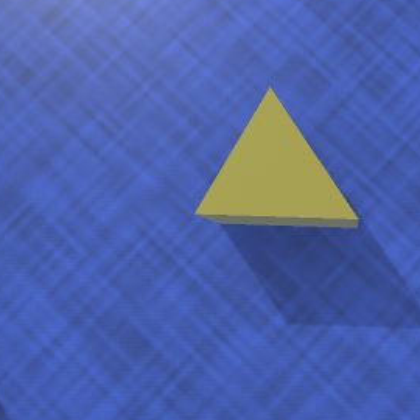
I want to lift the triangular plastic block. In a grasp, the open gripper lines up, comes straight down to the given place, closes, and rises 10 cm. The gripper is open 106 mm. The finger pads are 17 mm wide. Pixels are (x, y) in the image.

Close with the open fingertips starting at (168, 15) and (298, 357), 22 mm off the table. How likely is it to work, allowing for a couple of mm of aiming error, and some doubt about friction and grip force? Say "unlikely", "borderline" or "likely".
borderline
